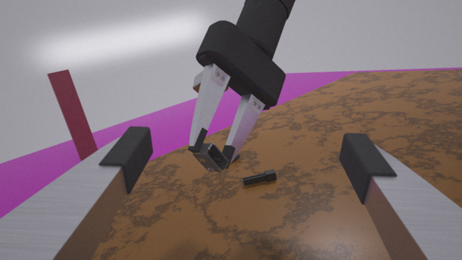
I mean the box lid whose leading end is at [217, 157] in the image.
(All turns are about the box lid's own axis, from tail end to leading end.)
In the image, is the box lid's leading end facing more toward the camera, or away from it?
Toward
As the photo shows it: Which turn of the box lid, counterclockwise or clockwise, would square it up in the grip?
Counterclockwise
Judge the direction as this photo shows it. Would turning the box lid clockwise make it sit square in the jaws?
No
